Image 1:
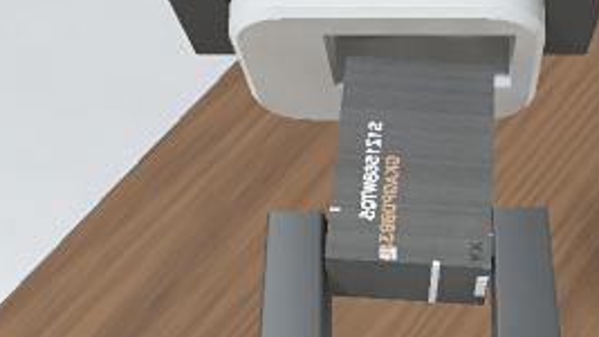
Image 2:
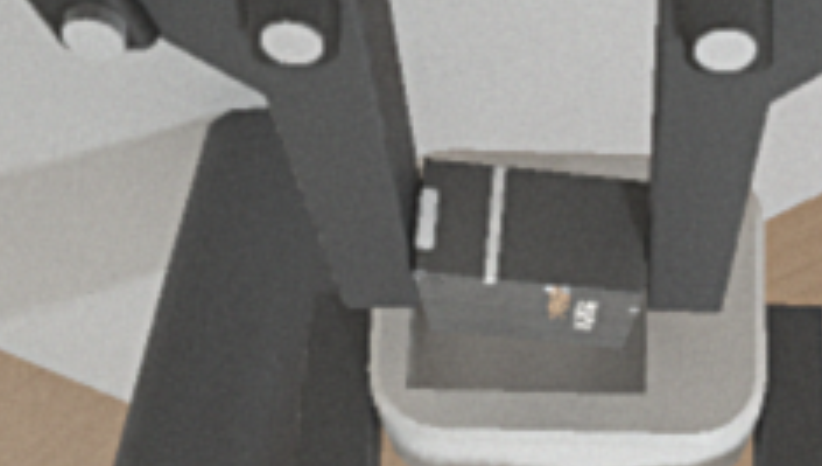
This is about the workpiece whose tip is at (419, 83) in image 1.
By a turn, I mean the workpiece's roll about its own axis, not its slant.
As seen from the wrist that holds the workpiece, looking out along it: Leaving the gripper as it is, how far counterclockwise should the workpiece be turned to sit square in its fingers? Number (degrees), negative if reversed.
4
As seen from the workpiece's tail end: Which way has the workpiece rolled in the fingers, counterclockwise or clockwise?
Clockwise
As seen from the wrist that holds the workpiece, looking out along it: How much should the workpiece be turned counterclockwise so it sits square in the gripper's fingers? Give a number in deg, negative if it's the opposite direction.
4
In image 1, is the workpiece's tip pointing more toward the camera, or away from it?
Away
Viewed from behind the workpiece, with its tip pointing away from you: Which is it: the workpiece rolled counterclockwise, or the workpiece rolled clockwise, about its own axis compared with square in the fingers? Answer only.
Clockwise
